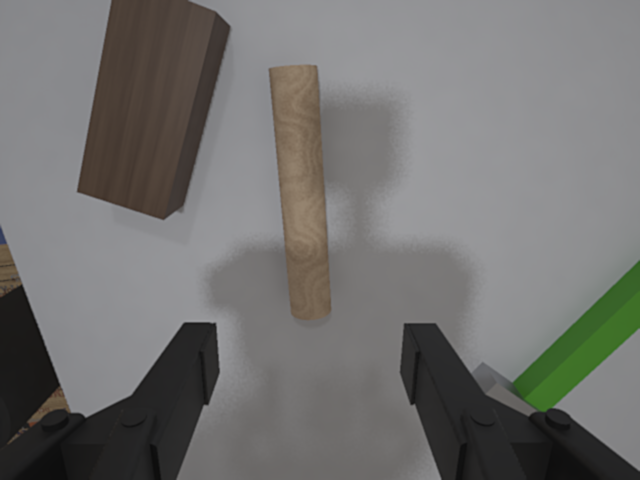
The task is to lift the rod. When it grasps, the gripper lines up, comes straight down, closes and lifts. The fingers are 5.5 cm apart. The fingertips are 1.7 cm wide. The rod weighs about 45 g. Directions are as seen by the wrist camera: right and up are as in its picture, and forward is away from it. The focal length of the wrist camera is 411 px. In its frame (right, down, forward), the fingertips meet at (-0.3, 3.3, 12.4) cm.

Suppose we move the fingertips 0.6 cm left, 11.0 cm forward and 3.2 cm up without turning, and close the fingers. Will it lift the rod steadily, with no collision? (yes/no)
no

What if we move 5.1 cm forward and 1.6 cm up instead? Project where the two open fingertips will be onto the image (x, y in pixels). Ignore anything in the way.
(248, 279) and (377, 279)

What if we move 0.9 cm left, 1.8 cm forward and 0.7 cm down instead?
(204, 353) and (364, 353)

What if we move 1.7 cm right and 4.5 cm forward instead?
(287, 318) and (420, 319)

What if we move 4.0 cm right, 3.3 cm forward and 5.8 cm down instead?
(345, 478) and (489, 477)

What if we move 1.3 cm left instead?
(174, 348) and (357, 348)

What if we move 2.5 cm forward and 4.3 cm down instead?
(235, 450) and (388, 450)

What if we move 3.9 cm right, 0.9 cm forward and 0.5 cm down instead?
(345, 354) and (514, 354)
